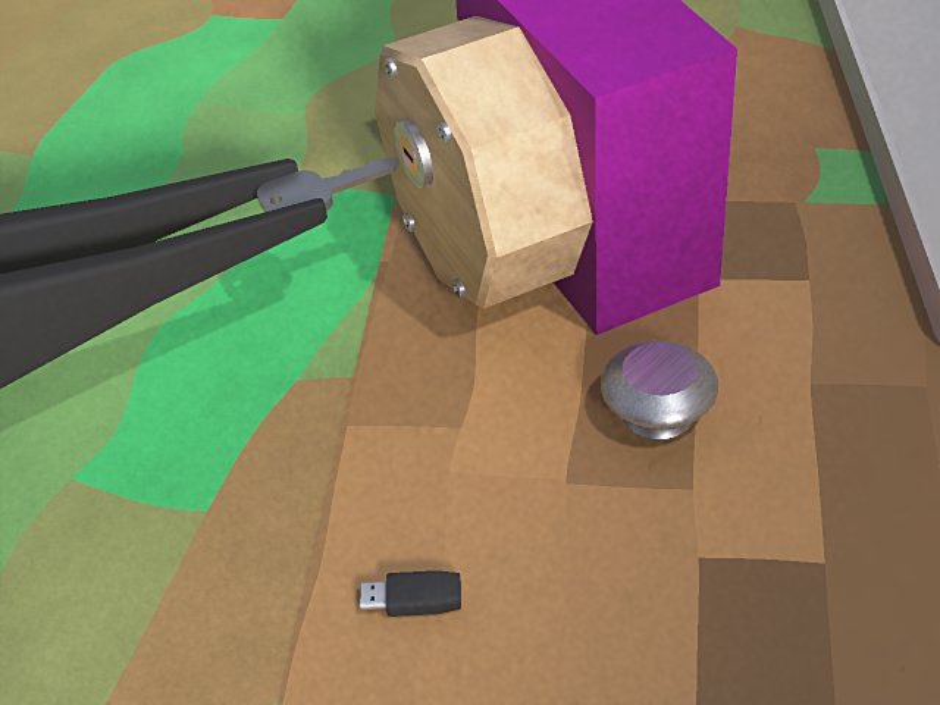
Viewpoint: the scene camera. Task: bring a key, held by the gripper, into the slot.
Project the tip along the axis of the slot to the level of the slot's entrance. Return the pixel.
(400, 159)

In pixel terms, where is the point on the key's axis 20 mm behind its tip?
(338, 181)

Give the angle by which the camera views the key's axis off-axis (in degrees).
74 deg

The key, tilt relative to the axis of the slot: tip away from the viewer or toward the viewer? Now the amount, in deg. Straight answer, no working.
away, 1 deg

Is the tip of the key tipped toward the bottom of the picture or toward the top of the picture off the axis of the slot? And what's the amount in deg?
0 deg

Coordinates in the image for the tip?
(397, 160)

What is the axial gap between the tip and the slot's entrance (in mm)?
1.0 mm

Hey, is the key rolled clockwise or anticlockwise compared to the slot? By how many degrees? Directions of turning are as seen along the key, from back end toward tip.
Hard to tell from this view: somewhere between 14 deg clockwise and 16 deg anticlockwise. A closer look or another angle would help.

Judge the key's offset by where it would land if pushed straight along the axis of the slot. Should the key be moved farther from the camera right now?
No

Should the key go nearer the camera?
Yes

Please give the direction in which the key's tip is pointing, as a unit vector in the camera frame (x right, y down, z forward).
[0.89, -0.36, 0.28]

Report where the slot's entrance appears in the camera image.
(408, 155)
